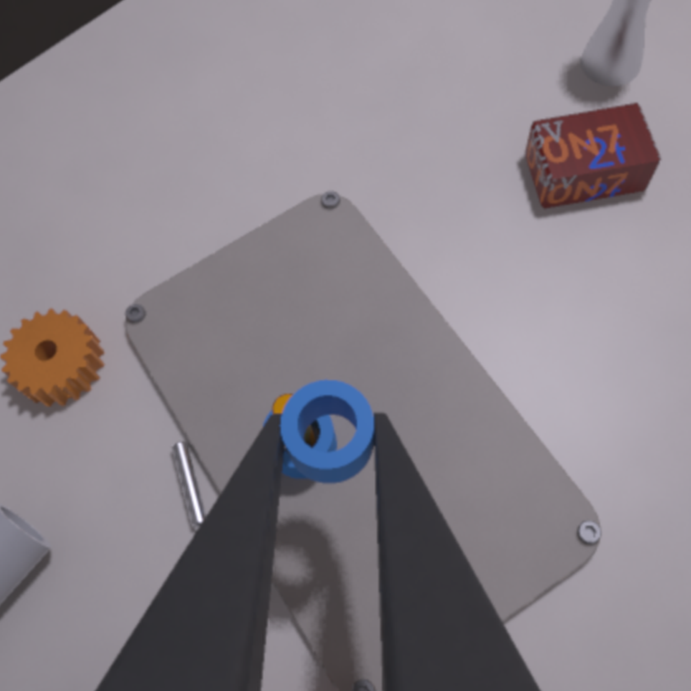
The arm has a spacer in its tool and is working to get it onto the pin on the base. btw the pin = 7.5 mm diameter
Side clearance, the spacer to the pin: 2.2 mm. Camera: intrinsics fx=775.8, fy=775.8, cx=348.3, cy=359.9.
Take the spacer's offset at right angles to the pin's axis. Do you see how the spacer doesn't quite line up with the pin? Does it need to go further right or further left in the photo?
It needs to go further left.
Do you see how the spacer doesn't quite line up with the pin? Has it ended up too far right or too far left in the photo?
It's ended up too far right.
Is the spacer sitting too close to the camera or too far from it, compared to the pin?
Too close
